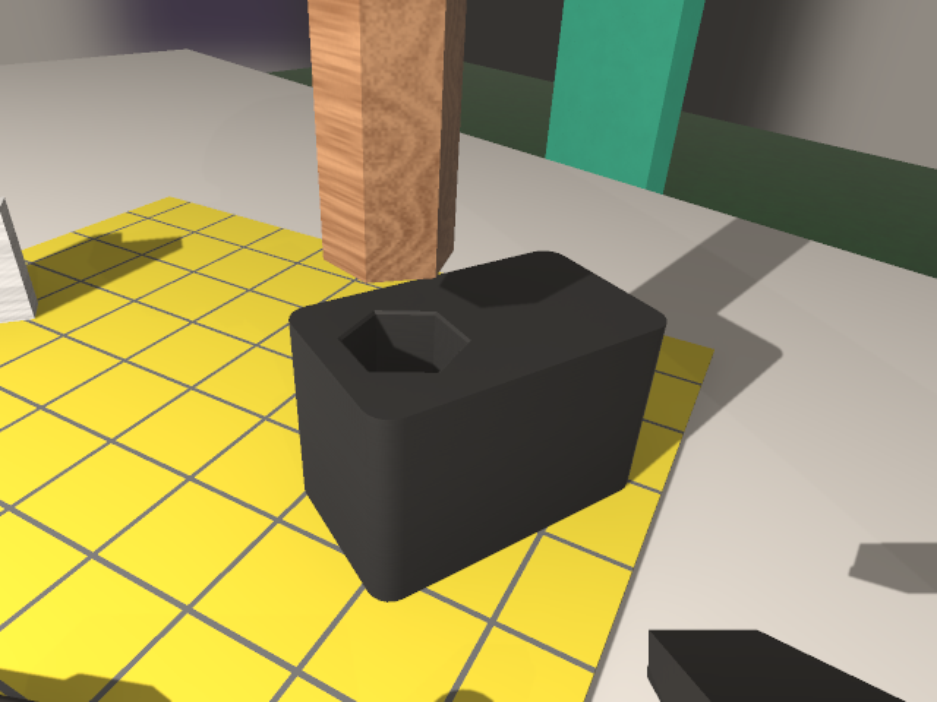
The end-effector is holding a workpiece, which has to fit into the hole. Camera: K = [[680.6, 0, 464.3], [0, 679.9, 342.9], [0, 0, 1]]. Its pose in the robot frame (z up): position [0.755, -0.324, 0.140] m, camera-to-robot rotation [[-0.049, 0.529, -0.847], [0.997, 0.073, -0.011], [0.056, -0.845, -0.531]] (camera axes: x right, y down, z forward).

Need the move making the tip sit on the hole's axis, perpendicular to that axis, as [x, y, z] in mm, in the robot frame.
[2.1, 3.7, 0.0]
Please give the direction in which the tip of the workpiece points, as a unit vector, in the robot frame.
[0.00, 0.00, -1.00]
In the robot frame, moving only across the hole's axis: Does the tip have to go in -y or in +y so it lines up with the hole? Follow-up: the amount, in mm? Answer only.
4 mm +y
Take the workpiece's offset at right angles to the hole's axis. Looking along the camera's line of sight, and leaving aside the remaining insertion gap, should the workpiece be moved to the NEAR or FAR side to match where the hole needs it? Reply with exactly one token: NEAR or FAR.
NEAR
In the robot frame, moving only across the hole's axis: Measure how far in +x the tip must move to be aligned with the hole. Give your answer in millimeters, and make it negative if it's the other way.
+2
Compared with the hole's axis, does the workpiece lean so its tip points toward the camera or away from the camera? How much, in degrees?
0°
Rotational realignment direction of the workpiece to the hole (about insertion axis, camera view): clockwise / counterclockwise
clockwise
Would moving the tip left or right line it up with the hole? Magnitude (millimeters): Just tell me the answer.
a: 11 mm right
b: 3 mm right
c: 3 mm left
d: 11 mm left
b
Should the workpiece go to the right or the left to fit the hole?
It should go to the right.
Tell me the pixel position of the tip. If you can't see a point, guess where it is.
(390, 254)
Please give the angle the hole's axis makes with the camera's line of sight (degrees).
58
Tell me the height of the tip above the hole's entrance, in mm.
20
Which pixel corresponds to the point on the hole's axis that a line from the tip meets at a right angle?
(405, 260)
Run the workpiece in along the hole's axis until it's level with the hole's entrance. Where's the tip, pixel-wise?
(390, 333)
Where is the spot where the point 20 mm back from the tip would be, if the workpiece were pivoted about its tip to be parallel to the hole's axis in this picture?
(389, 165)
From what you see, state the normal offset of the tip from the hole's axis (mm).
4
